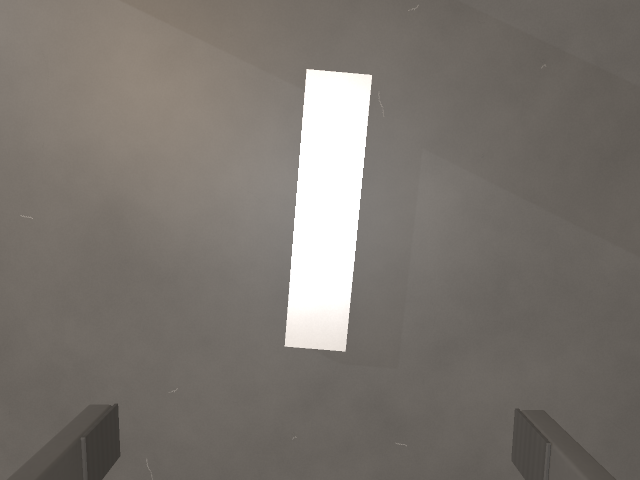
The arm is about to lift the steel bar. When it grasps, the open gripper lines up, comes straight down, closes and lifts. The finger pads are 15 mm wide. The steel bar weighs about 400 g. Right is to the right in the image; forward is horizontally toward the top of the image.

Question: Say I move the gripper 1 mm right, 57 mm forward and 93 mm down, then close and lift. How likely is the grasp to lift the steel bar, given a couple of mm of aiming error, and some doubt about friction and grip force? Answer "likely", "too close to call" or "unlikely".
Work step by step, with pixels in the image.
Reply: Open fingertips: (210, 203) and (428, 206)
Their height above the table: 8 mm
Way in: clear.
The fingers overlap it by 6 mm from their tips.
Width at the pads: 29 mm
Once gripped, the pads press on it head-on.
Weight: about 400 g
Center of mass: (326, 214), 5 mm horizontally from the middle of where it's gripped
The pads can hold that.
Answer: likely

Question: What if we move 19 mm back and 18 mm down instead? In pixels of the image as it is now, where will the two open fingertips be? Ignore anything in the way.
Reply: (150, 456) and (482, 460)

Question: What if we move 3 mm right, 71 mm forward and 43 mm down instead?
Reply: (177, 167) and (472, 171)

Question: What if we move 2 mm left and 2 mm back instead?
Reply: (111, 437) and (503, 441)

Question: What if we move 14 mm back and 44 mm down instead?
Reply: (180, 398) and (456, 401)
